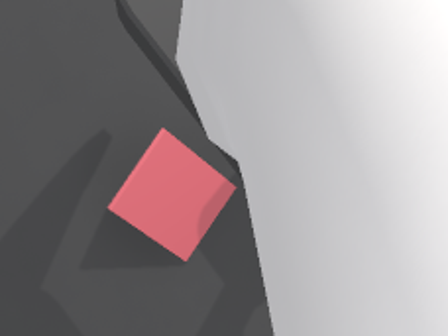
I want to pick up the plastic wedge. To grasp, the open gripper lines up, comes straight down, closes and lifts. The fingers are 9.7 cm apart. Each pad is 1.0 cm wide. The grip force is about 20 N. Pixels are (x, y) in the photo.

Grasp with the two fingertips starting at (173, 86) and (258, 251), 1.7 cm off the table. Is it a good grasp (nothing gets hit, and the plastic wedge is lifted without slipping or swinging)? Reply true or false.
false
